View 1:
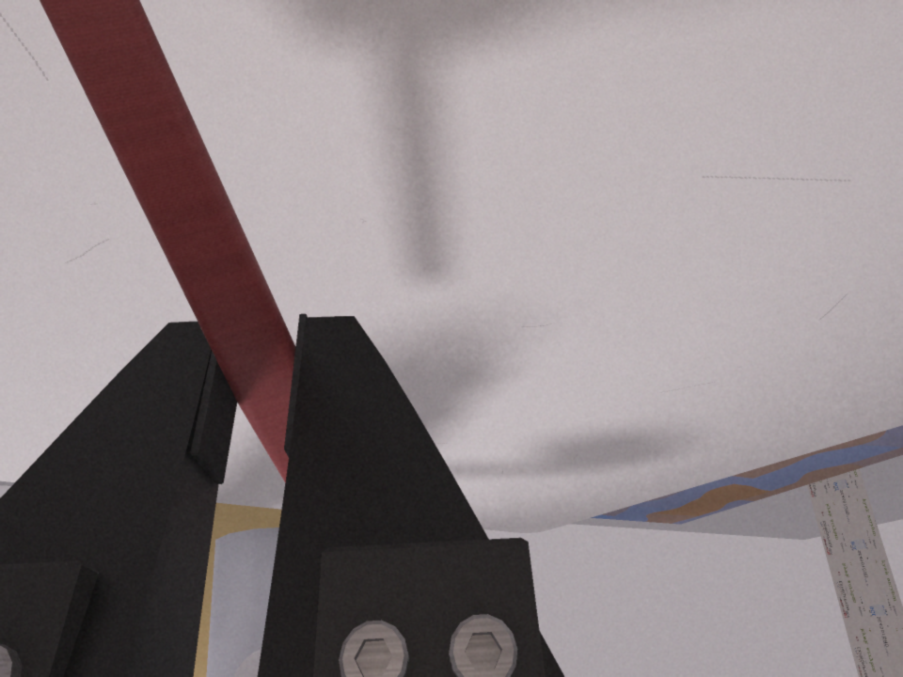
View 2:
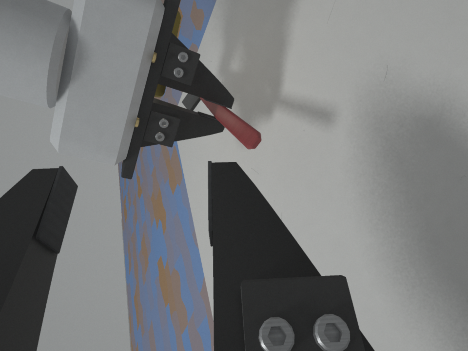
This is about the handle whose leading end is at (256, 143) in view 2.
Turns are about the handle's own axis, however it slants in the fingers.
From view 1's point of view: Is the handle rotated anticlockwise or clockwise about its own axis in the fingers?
Anticlockwise
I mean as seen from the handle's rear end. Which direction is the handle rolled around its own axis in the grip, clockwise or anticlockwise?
Anticlockwise
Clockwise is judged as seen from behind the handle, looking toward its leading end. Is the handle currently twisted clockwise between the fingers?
No
